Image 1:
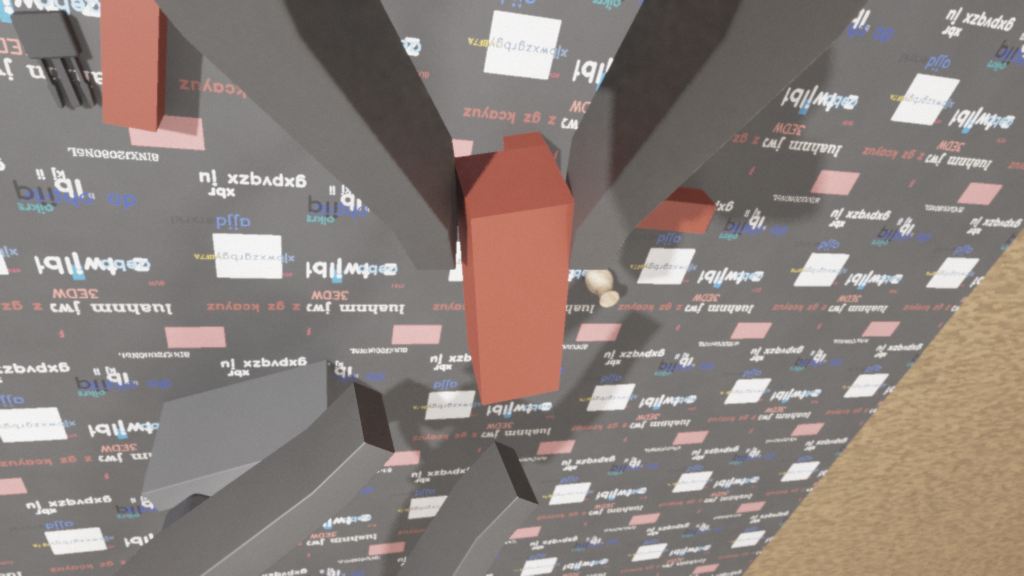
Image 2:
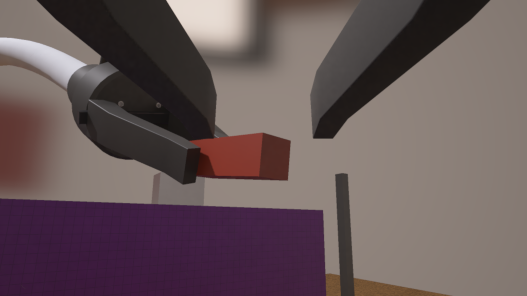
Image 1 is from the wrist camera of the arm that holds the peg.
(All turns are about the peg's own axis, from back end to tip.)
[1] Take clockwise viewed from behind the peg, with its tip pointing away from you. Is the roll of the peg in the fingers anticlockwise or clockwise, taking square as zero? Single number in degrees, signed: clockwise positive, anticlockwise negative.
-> -13
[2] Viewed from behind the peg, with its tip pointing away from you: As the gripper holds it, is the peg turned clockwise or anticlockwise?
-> Anticlockwise
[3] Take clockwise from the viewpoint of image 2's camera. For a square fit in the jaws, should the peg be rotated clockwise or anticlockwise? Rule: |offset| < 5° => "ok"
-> Anticlockwise
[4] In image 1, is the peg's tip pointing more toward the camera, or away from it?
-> Away
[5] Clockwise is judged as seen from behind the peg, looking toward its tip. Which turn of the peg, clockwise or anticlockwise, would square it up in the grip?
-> Clockwise
